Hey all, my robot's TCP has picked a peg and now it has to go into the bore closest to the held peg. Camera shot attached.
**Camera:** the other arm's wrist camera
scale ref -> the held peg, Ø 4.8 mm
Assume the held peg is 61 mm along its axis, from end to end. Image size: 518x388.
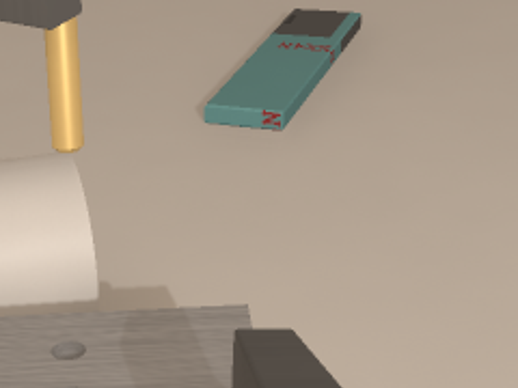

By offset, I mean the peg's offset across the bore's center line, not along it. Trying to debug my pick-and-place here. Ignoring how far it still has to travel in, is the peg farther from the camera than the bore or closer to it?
Farther

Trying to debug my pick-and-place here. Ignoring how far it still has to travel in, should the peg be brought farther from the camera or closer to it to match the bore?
Closer

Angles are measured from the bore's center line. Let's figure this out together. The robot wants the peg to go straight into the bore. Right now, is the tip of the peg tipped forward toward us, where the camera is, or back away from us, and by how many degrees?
Forward toward us, 8.6 degrees.

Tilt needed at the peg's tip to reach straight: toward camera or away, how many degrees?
Away, 8.6°

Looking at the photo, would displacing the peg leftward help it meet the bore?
Yes
